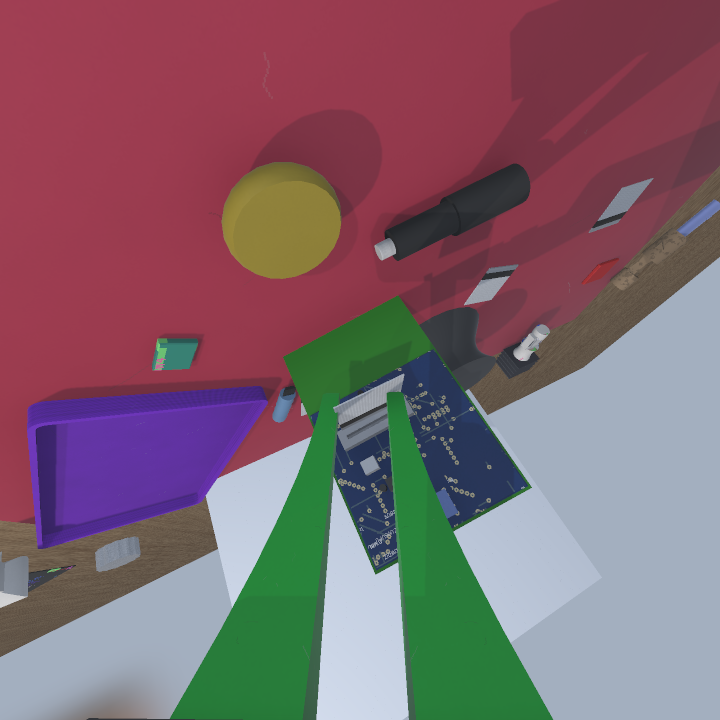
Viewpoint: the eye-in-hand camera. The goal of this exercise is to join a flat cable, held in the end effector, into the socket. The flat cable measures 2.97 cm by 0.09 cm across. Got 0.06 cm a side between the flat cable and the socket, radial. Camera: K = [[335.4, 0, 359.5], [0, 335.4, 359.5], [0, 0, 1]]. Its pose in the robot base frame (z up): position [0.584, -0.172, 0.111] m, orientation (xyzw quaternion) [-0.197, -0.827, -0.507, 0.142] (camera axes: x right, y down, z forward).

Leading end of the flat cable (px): x=370, y=415
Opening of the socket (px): x=374, y=422
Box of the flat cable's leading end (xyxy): [341, 401, 397, 430]
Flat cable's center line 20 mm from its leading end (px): x=369, y=402
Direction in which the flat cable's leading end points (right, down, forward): [0.04, 0.42, 0.91]
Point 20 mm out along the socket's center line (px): x=367, y=411
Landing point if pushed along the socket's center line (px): x=374, y=421
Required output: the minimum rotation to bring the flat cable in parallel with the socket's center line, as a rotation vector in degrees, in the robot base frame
[4, 0, 8]
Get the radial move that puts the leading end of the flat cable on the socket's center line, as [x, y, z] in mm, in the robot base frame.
[0.0, 0.0, 0.5]
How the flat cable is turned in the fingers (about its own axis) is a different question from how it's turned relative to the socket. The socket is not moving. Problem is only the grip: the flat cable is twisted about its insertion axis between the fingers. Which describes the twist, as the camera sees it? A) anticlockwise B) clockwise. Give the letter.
A
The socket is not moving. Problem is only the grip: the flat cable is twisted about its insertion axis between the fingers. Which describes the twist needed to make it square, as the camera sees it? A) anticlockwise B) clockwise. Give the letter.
B
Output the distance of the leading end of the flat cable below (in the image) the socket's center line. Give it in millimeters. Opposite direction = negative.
0
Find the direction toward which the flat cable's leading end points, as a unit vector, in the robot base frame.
[0.13, 0.99, -0.06]
